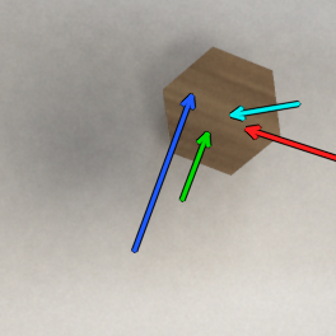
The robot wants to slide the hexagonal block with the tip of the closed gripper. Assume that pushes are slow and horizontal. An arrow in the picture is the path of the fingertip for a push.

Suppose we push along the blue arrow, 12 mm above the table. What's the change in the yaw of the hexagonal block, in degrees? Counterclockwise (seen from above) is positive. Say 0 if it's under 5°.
-39
